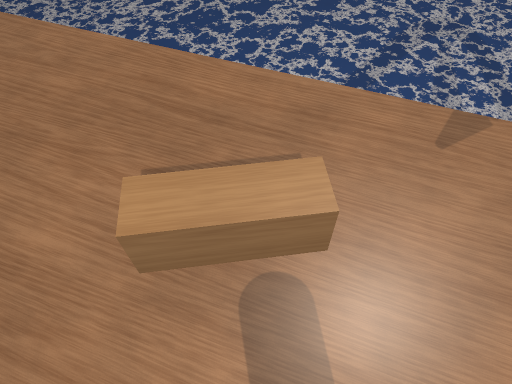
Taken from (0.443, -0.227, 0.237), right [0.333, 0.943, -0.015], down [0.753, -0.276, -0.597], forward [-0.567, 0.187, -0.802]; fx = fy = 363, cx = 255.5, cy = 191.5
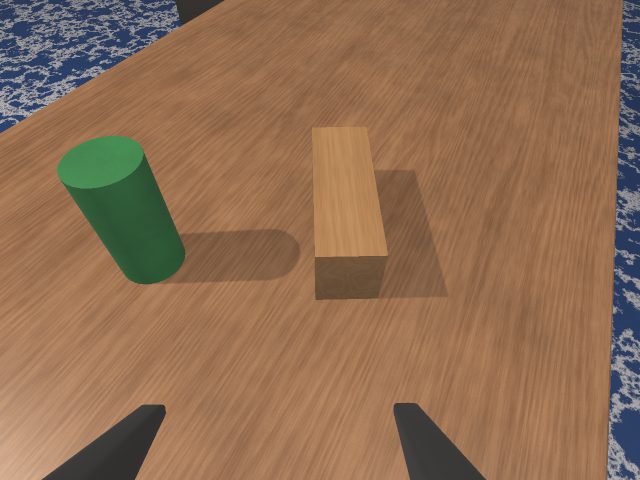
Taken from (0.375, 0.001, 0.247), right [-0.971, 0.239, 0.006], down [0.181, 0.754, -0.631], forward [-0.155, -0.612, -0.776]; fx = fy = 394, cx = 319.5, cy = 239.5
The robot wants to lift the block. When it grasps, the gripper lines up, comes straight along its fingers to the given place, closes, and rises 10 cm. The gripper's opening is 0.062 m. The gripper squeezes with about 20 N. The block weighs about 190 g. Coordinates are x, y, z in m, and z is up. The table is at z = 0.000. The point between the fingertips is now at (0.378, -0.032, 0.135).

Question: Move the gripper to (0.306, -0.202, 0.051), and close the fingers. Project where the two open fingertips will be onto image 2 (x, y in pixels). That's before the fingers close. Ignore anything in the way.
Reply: (301, 182) and (386, 182)

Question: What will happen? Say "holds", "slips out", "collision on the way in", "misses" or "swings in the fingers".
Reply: holds
